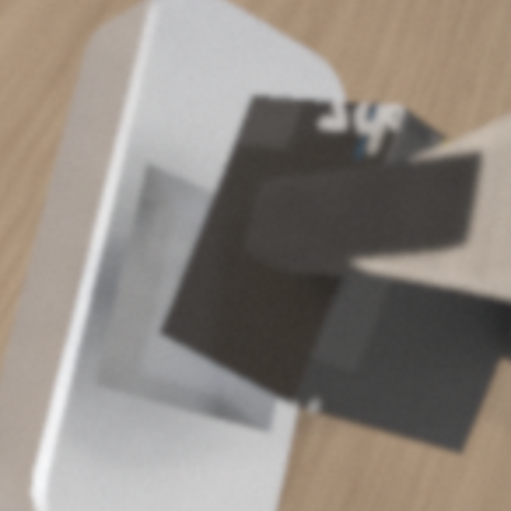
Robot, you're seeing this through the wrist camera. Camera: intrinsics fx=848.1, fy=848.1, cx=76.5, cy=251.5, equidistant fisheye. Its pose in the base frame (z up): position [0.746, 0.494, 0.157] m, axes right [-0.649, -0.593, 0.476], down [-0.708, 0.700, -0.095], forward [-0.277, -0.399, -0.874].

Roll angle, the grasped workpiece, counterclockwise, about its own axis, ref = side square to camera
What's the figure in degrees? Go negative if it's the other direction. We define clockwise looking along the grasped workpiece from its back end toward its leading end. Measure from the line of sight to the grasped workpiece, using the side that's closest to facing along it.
-5.5

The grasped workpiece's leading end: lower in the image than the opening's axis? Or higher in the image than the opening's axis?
Higher

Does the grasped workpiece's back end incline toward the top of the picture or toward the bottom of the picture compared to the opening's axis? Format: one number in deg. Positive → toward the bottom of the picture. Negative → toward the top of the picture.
16.4

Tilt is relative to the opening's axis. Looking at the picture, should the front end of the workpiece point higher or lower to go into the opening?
lower

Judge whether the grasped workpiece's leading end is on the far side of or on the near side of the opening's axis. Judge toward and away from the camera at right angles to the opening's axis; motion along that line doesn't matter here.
Far side

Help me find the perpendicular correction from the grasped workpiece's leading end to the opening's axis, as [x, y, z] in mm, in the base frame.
[-4.2, 6.9, 0.0]

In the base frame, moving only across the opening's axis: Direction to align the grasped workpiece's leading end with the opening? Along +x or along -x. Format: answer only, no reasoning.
-x

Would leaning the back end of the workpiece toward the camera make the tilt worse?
Yes

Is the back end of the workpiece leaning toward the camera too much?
Yes

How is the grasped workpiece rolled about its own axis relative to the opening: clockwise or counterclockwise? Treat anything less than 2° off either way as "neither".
neither

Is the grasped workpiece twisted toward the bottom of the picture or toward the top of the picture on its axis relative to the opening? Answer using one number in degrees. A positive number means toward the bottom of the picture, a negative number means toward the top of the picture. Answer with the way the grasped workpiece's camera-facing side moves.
0.0

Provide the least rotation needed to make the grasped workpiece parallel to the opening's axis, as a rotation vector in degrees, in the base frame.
[14, 10, 0]
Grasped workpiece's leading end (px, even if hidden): (293, 252)
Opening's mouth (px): (212, 303)
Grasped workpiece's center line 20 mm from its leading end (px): (372, 277)
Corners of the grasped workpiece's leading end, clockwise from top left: (251, 98), (401, 187), (325, 385), (160, 330)
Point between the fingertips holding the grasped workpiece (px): (409, 284)
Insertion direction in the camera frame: [-0.48, 0.09, 0.87]
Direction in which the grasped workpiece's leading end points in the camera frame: [-0.42, -0.19, 0.89]
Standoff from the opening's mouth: 21 mm
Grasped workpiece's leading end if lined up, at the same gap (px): (287, 298)
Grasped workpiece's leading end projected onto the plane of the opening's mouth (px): (218, 263)
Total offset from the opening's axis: 8 mm
